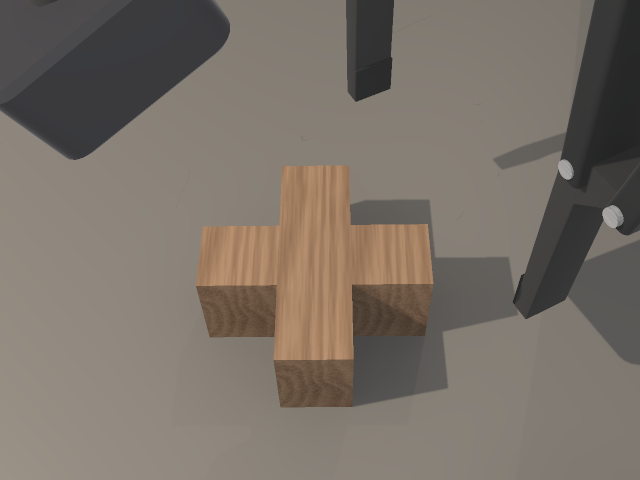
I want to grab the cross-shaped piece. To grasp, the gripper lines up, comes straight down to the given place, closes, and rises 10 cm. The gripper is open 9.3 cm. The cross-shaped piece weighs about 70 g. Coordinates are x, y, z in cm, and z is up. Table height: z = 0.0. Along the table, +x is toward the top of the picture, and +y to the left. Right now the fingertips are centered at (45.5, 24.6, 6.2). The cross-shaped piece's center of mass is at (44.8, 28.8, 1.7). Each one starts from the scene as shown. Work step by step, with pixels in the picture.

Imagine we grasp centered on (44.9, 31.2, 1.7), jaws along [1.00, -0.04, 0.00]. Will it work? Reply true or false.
Open fingertips: (236, 397) and (261, 181)
Their height above the table: 1.7 cm
Way in: clear.
The fingers overlap it by 1.7 cm from their tips.
Width at the pads: 2.4 cm
Once gripped, the pads press on it head-on.
Weight: about 70 g
Center of mass: (315, 282), 2.4 cm horizontally from the middle of where it's gripped
The pads can hold that.
Answer: true

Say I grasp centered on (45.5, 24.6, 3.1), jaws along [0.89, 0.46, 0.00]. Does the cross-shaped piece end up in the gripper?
Open fingertips: (370, 155) and (514, 345)
Their height above the table: 3.1 cm
Way in: clear.
The fingers overlap it by 0.4 cm from their tips.
They meet a corner or a slope.
That's too steep for friction to hold.
Answer: No.

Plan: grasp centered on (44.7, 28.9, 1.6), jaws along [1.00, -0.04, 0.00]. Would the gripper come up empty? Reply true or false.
Open fingertips: (306, 405) and (319, 187)
Their height above the table: 1.6 cm
Way in: clear.
The fingers overlap it by 1.8 cm from their tips.
Width at the pads: 8.0 cm
Once gripped, the pads press on it head-on.
Weight: about 70 g
Center of mass: (315, 282), 0.1 cm horizontally from the middle of where it's gripped
The pads can hold that.
Answer: false

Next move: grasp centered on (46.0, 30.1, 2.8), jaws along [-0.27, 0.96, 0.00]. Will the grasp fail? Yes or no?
Open fingertips: (151, 267) and (403, 208)
Their height above the table: 2.8 cm
Way in: clear.
The fingers overlap it by 0.7 cm from their tips.
Width at the pads: 5.7 cm
Once gripped, the pads press on it about 15° from head-on.
Weight: about 70 g
Center of mass: (315, 282), 1.9 cm horizontally from the middle of where it's gripped
The pads can hold that.
Answer: No

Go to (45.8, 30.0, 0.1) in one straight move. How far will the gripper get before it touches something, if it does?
Path of the gripper's tip: (445, 184) to (287, 285)
Height above the table: 6.2 cm to 0.1 cm
After 7.0 cm, a finger hits the cross-shaped piece at (351, 380).
Answer: About 7.0 cm
